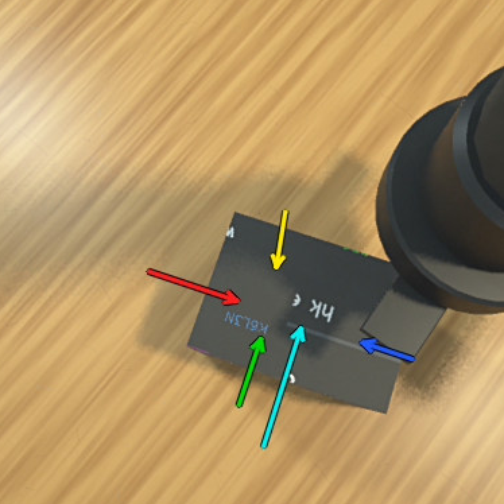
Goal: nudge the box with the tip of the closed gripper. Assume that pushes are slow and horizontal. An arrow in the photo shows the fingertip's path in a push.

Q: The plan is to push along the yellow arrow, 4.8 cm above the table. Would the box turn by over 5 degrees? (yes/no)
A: yes

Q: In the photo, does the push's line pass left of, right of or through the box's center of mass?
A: Left of it

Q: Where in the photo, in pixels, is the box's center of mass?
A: (303, 317)

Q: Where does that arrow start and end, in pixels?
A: From (285, 211) to (276, 267)
